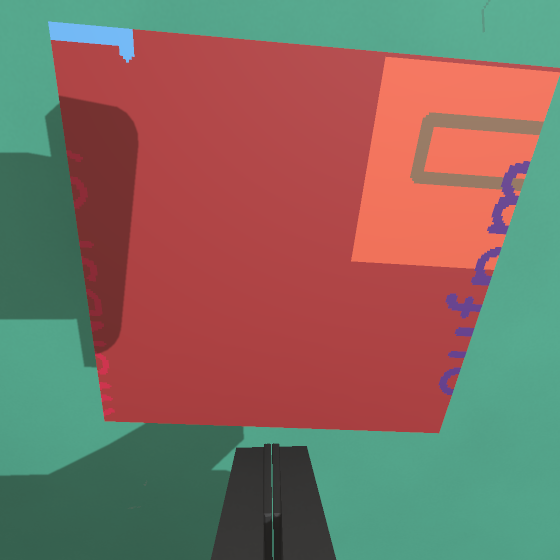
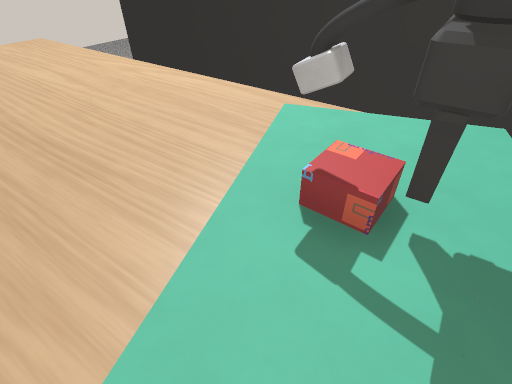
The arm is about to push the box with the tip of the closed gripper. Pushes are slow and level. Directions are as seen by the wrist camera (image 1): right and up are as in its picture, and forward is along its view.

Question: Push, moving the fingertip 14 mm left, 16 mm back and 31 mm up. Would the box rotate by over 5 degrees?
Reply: Yes.

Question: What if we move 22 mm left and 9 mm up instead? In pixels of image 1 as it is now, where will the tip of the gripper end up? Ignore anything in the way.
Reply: (178, 428)

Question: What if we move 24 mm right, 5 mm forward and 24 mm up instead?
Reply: (367, 362)

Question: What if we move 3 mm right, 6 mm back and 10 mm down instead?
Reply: (286, 523)

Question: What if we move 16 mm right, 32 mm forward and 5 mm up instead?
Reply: (326, 408)

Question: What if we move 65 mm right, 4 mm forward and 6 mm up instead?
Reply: (536, 435)
